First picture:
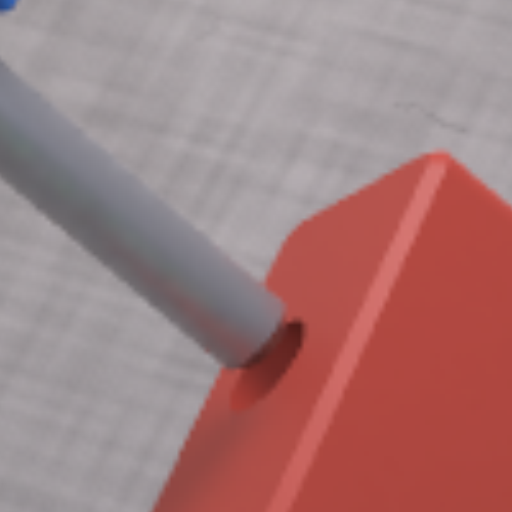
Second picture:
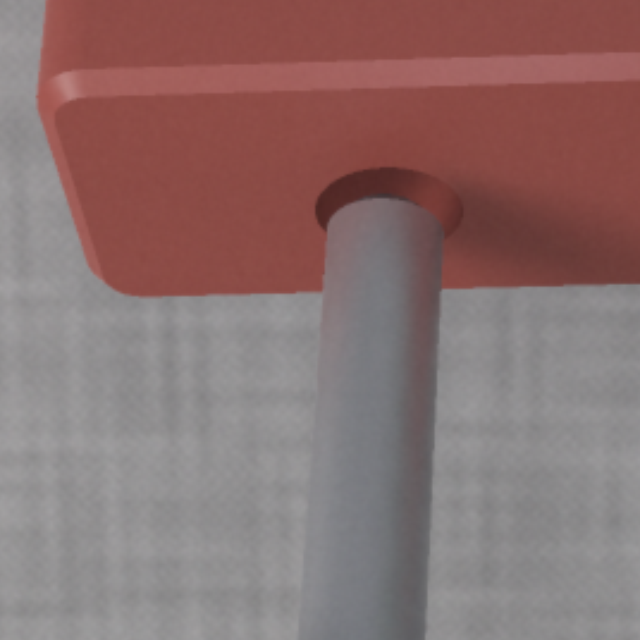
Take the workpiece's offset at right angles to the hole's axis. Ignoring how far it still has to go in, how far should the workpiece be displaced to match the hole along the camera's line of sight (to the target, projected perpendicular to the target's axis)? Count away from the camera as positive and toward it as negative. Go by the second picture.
+3 mm

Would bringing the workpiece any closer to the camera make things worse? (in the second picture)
Yes

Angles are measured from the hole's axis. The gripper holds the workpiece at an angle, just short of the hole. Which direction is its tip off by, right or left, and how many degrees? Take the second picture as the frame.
Right, 2 degrees

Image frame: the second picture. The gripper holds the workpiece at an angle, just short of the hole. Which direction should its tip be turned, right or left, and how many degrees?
Left, 2 degrees
